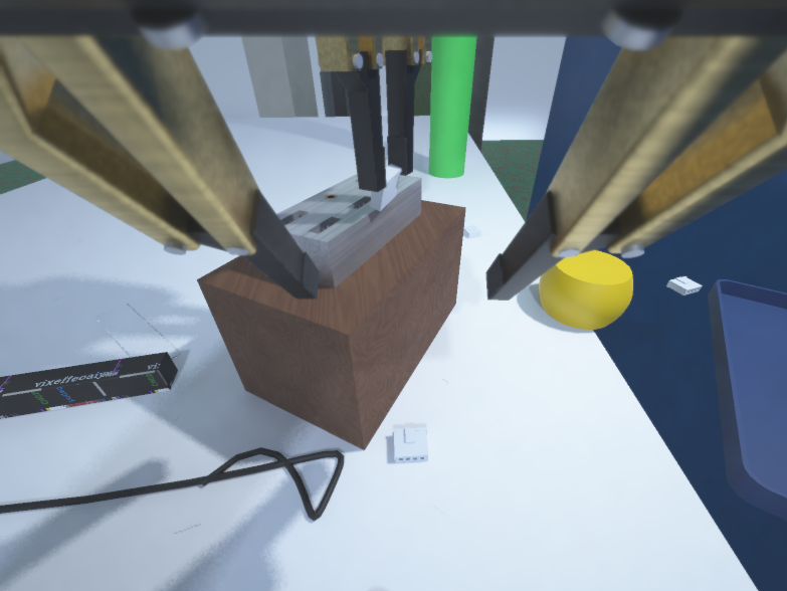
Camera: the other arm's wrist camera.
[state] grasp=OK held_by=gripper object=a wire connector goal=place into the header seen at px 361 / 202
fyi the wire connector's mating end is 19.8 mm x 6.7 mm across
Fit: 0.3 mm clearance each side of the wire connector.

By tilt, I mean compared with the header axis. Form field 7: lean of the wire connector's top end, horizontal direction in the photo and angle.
Right, 9°

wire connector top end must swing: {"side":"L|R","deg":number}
{"side":"L","deg":9}

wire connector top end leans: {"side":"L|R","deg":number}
{"side":"R","deg":9}

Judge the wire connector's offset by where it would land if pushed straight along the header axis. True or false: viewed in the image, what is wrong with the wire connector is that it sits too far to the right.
True

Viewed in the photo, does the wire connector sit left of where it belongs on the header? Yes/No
No

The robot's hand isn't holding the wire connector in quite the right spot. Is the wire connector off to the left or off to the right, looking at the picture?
It's off to the right.

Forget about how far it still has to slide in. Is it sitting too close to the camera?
Yes

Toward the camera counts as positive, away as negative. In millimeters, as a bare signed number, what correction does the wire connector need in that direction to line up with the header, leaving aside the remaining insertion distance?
-8

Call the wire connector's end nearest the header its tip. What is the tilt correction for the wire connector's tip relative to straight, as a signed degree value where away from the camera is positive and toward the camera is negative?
-15°
